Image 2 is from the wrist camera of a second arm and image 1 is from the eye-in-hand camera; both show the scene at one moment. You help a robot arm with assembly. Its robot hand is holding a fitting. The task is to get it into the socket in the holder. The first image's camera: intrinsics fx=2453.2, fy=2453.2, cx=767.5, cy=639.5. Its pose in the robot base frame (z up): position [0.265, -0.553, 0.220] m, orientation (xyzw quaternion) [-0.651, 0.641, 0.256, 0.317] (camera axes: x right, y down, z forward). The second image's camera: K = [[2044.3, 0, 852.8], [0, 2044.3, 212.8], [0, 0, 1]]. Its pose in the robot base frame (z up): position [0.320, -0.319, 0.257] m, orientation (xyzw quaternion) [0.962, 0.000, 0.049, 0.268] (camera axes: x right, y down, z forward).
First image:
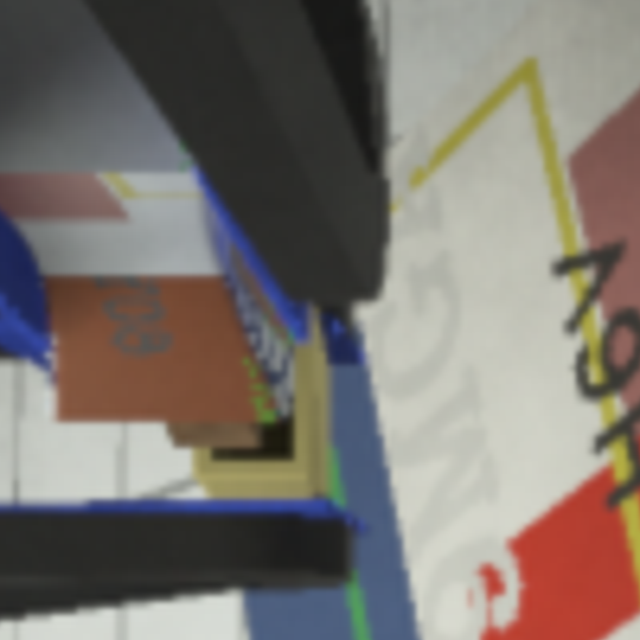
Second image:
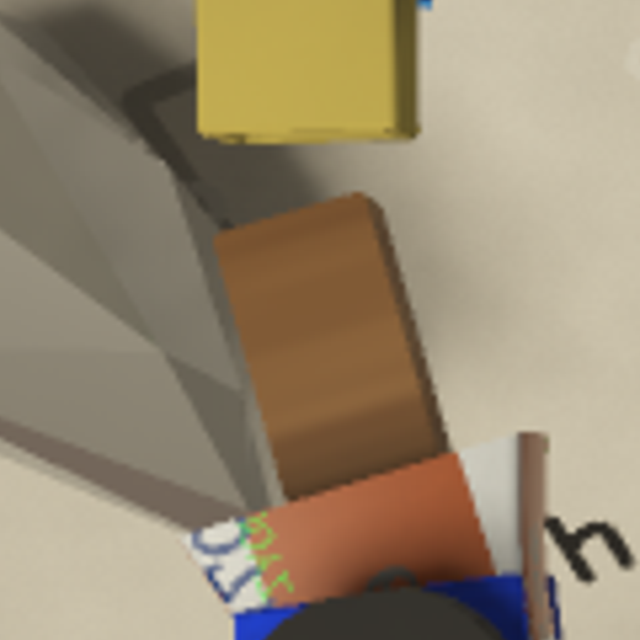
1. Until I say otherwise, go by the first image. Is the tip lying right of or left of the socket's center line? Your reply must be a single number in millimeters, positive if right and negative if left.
-2.0
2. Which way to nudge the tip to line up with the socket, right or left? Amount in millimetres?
right, 2.0 mm
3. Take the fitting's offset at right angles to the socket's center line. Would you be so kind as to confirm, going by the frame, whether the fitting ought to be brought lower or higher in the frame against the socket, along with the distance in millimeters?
Higher, 0.7 mm
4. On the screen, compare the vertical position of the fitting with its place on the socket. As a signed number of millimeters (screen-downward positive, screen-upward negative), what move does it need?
-0.7 mm
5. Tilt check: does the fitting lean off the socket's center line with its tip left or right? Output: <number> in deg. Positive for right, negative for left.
4
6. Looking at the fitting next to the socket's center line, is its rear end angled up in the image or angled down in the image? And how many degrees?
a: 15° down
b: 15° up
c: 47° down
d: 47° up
b
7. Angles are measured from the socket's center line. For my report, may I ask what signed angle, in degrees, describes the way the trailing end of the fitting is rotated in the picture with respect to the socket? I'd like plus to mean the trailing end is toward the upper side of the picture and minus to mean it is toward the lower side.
+15°
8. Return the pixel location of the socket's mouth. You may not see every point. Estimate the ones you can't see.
(253, 388)
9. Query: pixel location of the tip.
(219, 383)
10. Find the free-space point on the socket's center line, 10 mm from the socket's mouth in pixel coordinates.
(243, 364)
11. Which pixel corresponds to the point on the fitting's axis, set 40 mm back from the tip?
(119, 89)
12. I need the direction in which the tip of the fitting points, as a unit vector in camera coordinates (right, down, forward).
[-0.06, 0.33, 0.94]
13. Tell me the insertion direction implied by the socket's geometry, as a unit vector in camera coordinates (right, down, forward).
[-0.14, 0.07, 0.99]
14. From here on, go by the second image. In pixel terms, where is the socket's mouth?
(312, 137)
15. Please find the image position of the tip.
(298, 217)
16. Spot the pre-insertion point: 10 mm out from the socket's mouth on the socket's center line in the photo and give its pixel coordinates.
(314, 277)
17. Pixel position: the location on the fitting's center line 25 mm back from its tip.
(394, 561)
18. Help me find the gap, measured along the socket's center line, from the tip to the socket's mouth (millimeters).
5.8 mm
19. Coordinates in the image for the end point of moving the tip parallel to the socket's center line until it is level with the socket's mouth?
(296, 135)
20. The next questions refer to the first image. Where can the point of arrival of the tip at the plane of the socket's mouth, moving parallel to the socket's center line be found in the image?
(226, 396)
